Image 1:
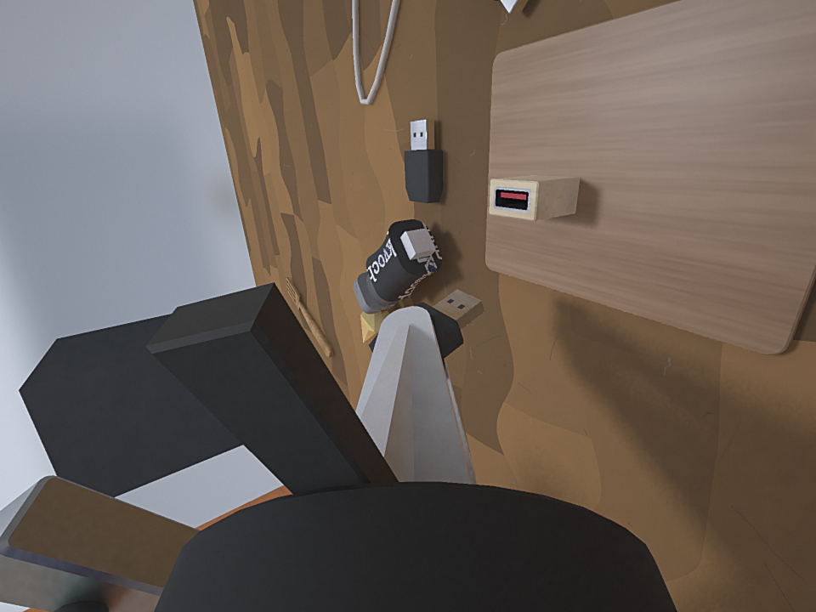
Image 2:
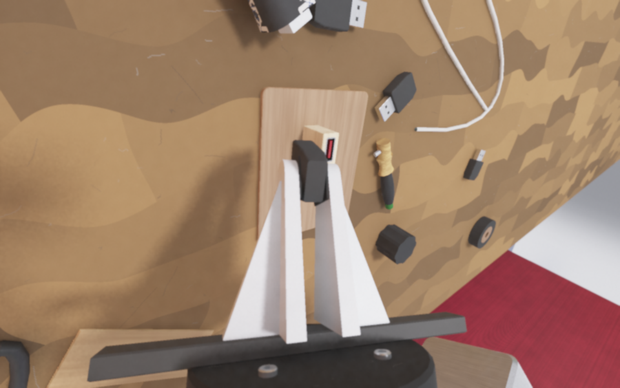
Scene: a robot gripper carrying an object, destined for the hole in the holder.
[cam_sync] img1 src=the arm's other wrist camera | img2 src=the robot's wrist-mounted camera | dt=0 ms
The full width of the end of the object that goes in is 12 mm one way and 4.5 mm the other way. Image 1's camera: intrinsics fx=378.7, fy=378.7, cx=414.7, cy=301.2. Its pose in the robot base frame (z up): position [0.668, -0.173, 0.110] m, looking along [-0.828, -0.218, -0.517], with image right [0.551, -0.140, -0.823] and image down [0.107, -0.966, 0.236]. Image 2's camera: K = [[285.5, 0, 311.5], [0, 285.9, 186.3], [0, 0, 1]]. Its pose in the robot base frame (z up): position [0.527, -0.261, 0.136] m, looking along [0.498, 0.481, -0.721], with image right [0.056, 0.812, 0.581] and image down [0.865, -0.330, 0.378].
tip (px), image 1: (470, 299)
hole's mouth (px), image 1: (511, 199)
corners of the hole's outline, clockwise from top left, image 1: (495, 189), (528, 191), (527, 210), (495, 206)
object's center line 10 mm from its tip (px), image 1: (447, 317)
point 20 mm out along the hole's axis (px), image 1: (459, 206)
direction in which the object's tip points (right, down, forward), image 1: [0.77, -0.54, 0.33]
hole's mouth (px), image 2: (329, 149)
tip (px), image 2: (294, 154)
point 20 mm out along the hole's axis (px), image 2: (355, 161)
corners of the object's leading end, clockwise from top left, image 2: (290, 140), (300, 141), (298, 166), (288, 166)
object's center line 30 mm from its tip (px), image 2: (312, 177)
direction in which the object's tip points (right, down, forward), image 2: [-0.26, -0.38, 0.88]
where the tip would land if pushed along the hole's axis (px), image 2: (282, 147)
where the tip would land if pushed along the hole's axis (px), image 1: (496, 291)
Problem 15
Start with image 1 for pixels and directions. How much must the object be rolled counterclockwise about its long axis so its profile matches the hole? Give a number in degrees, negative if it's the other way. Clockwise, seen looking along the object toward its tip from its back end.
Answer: 1
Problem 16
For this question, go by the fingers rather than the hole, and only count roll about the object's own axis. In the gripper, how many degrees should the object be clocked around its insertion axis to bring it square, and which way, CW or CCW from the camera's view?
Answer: 3° CW
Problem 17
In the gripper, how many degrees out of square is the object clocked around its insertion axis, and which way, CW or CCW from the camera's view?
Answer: 3° CCW
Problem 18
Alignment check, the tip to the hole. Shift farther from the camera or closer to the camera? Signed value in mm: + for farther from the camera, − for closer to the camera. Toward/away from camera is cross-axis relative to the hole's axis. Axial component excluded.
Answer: -14
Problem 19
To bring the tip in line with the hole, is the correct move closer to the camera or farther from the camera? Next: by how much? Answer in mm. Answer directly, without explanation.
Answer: closer, 14 mm
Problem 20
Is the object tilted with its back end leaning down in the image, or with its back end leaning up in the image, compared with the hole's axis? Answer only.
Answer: down
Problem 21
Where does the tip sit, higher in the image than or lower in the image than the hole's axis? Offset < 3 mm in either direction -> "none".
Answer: lower
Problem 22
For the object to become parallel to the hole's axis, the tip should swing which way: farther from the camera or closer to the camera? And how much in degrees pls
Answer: farther, 9 degrees
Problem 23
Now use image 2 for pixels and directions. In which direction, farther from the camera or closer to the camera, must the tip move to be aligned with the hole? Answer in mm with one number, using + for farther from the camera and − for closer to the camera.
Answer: 29
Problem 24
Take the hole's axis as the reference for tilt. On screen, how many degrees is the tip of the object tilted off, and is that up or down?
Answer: 7°, up
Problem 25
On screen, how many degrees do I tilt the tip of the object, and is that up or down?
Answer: 7°, down
